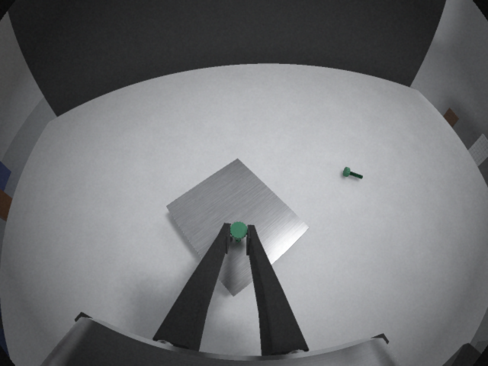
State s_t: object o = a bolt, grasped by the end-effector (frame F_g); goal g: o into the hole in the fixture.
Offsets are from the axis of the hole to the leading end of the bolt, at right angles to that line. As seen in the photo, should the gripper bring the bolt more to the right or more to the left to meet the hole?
It should bring it more to the left.
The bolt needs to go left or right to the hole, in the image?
Left
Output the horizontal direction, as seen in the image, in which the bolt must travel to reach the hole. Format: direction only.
left
